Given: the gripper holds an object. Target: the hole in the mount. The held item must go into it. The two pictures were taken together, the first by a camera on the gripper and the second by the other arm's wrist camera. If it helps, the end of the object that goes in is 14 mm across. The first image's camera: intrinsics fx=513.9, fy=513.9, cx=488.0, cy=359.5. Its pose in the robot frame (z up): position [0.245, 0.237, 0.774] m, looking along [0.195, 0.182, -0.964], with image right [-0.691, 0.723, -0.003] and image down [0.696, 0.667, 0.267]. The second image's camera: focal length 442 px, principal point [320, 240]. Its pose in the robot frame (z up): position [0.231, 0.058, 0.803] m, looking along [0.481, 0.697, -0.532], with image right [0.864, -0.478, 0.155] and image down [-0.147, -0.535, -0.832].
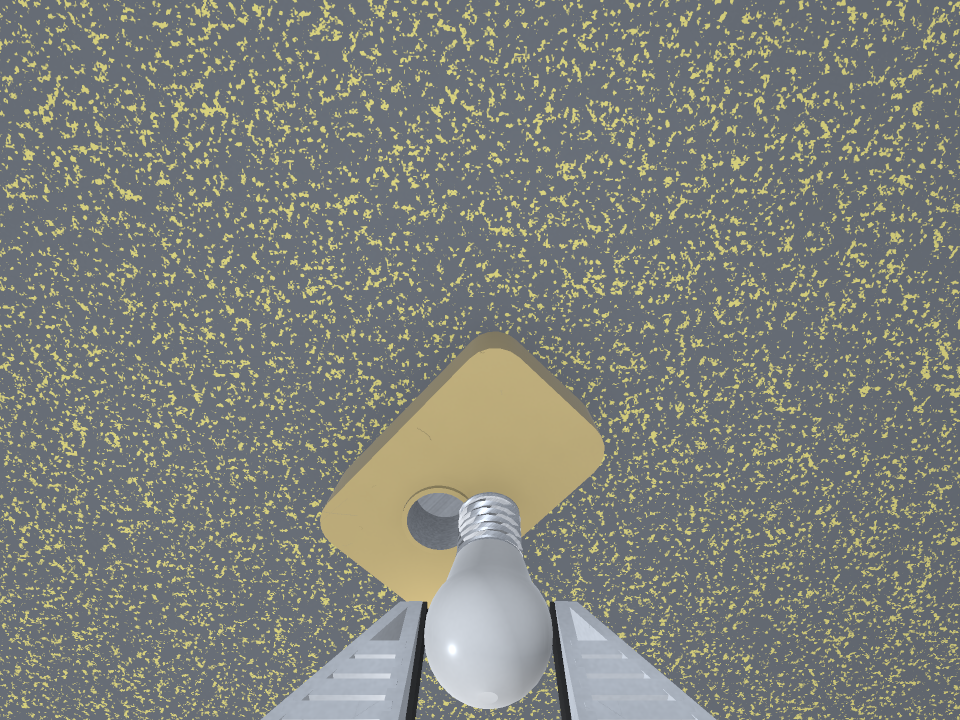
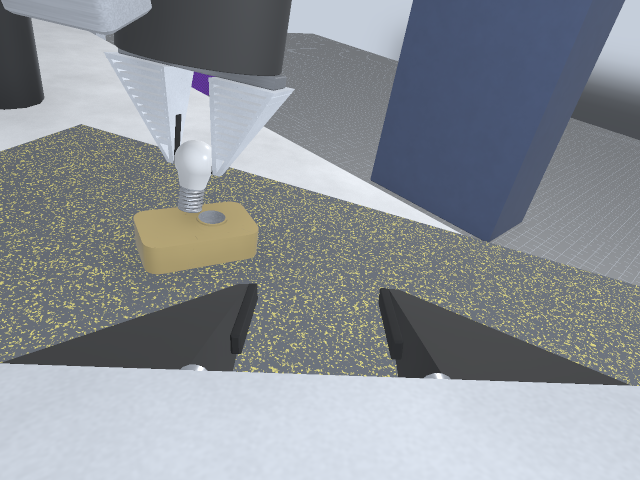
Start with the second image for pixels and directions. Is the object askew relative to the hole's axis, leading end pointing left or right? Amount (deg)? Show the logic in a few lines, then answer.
Leading end at [189, 209]
30 mm back along its center line: [196, 158]
If it were straight, that would be at [189, 160]
The difference has a component of 6.2 px right
At about 1.9 px/mm, that's 6.2 / 1.9 = 3.3 mm
Its back end leans asin(3.3 / 30) = 6° that way, so its leading end points left
So: 6° left
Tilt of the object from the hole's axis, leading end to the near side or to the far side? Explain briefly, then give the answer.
If it were straight, the object would be seen about 60° from end-on
It's seen about 70° from end-on
Its back end leans 70 - 60 = 10° to the far side, so its leading end points to the near side
So: Near side
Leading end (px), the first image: [489, 513]
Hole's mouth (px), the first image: [439, 521]
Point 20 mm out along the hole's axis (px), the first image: [429, 579]
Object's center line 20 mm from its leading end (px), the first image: [489, 589]
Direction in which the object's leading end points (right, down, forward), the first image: [0.01, -0.46, 0.89]
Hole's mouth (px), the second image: [212, 217]
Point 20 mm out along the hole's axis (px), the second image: [212, 186]
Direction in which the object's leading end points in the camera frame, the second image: [-0.22, 0.91, 0.35]
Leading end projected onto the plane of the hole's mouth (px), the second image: [189, 214]
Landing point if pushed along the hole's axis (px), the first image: [489, 504]
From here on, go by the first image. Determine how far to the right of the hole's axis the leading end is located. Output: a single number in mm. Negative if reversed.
11.4
